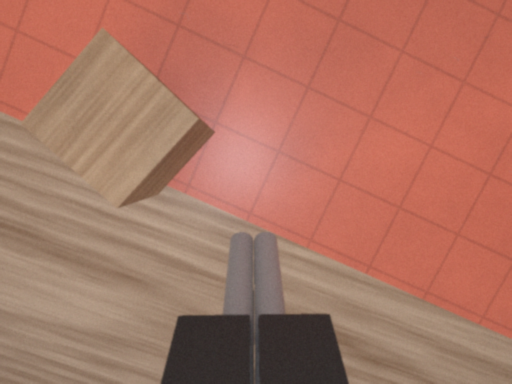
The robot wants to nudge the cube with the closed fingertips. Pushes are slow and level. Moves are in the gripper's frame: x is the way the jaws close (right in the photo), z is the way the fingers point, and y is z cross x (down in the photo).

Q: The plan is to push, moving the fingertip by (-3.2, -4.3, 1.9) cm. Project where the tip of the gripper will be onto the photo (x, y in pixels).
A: (173, 131)

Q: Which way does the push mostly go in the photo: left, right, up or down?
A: up

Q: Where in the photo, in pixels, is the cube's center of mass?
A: (136, 128)

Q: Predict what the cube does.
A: It slides, and turns counterclockwise by about 15° (seen from above).
